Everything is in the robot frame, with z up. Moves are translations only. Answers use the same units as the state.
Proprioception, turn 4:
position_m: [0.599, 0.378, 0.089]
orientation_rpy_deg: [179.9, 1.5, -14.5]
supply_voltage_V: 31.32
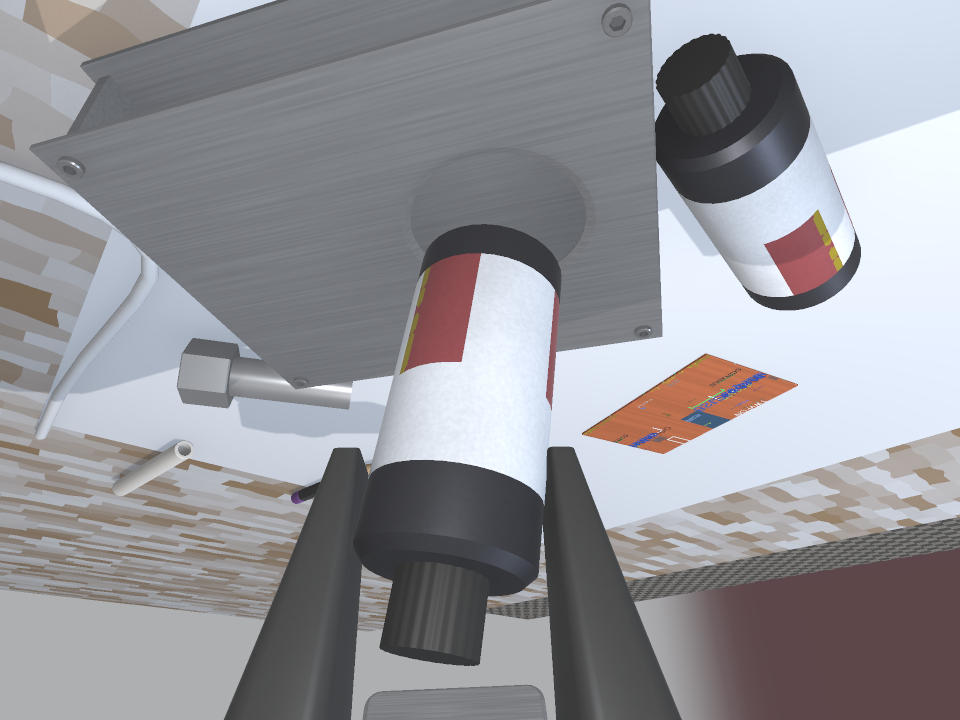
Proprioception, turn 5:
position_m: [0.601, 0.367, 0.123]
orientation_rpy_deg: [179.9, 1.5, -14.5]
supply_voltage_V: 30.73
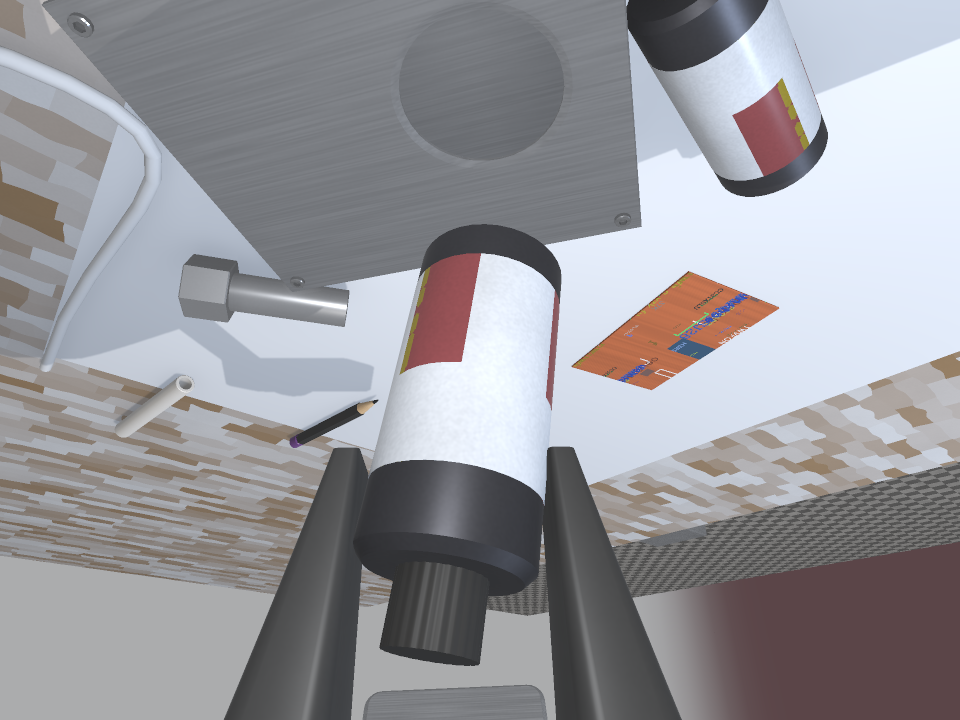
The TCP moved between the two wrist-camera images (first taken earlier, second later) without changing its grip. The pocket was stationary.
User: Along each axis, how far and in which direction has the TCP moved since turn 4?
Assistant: [0.002, -0.011, 0.034]
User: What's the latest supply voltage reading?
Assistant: 30.73 V
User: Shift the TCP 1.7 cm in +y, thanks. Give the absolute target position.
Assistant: [0.601, 0.384, 0.123]
